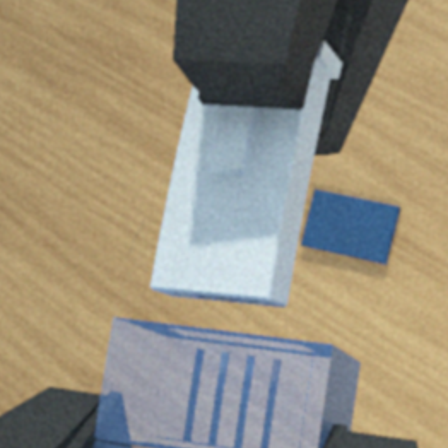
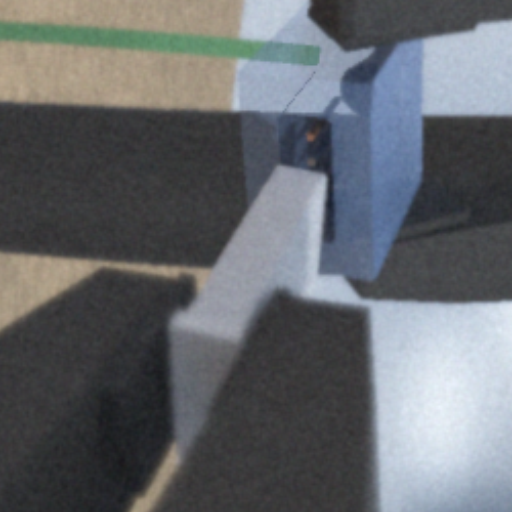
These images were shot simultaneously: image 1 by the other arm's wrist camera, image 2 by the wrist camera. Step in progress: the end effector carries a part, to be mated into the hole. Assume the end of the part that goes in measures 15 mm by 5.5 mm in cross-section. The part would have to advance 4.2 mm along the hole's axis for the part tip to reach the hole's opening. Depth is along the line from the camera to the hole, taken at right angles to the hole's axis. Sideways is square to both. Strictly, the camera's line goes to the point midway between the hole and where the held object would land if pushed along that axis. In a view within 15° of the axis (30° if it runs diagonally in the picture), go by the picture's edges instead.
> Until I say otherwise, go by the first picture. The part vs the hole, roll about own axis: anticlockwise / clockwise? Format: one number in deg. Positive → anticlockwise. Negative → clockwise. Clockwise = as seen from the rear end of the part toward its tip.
-8

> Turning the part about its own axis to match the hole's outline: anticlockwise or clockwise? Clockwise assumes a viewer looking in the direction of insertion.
anticlockwise

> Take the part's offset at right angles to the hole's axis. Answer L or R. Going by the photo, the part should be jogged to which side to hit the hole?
R

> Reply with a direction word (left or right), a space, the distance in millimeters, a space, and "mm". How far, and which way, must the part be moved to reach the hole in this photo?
right 3.3 mm

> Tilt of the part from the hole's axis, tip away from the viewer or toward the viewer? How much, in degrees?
away, 2°

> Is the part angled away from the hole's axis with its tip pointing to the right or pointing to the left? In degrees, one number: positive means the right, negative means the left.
1

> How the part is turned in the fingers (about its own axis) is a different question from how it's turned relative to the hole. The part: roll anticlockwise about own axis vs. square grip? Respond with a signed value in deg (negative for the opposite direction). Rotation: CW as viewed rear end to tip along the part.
-6
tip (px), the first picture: [217, 298]
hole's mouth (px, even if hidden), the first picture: [240, 340]
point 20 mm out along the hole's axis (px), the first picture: [274, 163]
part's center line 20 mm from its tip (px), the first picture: [251, 124]
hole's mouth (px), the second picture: [307, 180]
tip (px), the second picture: [297, 228]
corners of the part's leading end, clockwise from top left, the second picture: [277, 162], [327, 173], [316, 289], [270, 279]
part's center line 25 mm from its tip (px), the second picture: [219, 377]
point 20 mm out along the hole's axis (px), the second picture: [241, 284]
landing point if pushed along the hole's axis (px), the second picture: [309, 208]
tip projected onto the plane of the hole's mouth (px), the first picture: [210, 336]
